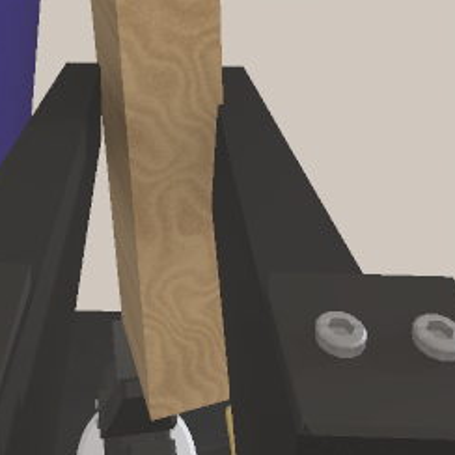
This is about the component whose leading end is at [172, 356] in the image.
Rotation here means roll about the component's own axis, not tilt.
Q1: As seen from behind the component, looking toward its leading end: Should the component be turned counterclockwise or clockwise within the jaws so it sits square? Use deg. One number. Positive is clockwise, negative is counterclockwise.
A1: 15
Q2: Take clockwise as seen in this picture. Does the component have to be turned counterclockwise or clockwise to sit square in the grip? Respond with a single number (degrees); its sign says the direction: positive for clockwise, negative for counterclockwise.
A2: 15
